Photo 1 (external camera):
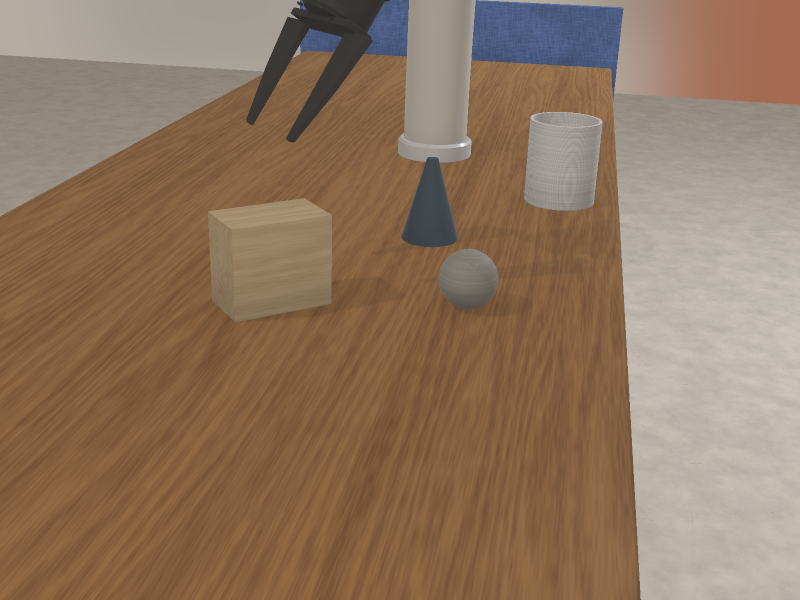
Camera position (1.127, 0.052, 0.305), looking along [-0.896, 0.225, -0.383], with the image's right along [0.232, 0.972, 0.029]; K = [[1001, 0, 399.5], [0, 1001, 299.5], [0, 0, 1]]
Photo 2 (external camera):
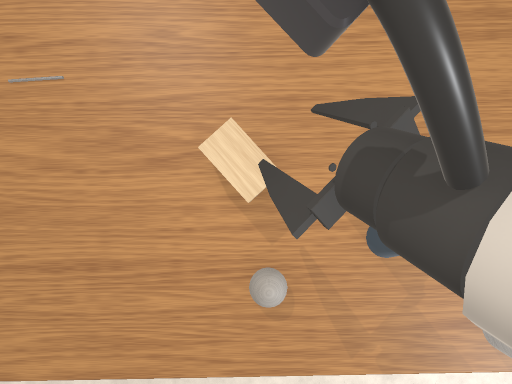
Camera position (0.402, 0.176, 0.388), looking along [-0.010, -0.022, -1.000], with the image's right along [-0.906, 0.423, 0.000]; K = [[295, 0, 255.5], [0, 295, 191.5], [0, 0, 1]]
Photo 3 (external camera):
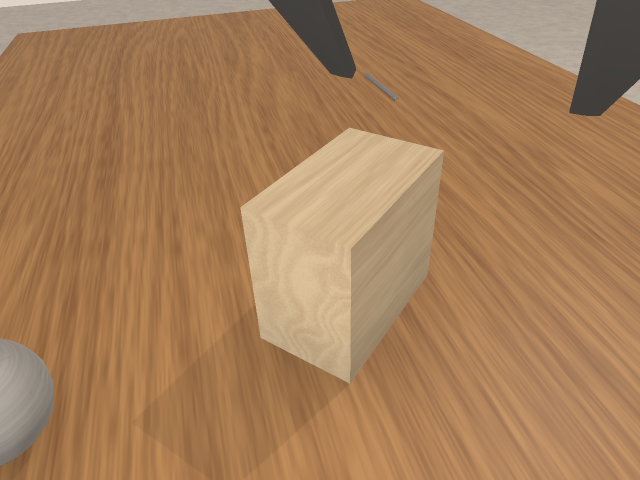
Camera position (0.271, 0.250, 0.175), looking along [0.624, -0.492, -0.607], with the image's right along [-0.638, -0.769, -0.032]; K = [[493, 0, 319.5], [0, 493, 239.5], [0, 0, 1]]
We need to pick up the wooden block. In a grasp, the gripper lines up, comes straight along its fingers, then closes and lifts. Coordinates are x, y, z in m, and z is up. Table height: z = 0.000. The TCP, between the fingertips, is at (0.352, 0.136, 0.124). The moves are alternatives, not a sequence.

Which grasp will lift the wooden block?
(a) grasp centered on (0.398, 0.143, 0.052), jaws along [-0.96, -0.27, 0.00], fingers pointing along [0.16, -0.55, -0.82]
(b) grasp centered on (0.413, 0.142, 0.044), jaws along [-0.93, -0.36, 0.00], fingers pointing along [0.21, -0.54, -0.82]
(a)

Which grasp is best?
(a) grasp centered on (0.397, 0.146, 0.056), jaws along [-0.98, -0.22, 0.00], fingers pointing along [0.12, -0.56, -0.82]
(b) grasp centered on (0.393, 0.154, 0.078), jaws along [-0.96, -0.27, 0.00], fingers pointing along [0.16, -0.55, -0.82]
(a)

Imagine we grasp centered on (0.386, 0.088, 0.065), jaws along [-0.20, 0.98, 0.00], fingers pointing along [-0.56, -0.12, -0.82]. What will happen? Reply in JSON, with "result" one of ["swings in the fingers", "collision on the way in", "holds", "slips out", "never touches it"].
{"result": "collision on the way in"}

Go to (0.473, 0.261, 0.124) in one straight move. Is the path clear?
Yes.

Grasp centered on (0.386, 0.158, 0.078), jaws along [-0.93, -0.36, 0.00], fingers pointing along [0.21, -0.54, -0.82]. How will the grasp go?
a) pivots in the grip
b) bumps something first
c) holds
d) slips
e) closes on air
e

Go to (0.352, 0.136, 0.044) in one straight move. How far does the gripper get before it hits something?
About 0.050 m
